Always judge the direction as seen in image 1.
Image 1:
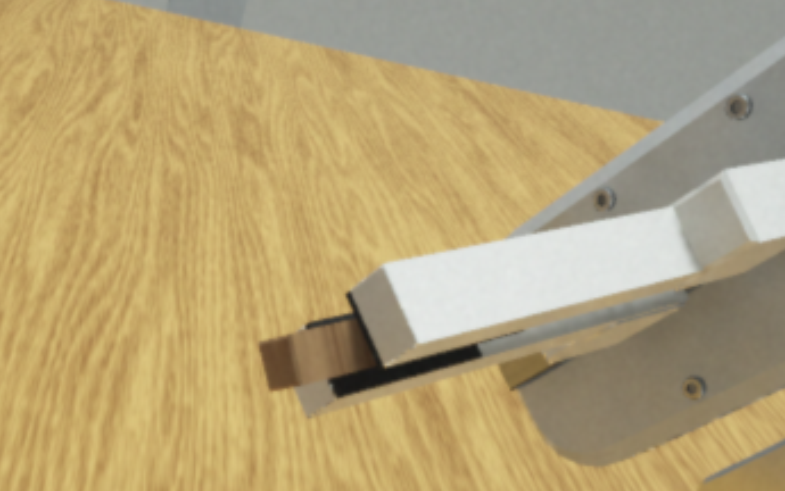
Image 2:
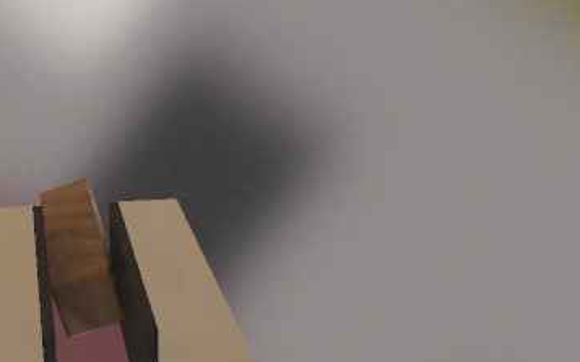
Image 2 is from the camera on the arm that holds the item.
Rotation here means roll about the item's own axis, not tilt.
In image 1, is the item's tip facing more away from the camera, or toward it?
Toward
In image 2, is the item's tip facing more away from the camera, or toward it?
Away
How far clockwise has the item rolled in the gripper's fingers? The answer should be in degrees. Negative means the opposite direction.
16
